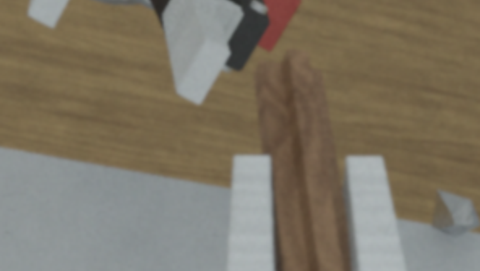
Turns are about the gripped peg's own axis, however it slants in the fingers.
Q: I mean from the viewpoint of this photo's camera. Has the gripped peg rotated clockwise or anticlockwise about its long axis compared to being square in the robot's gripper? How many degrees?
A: Clockwise, 15.6°
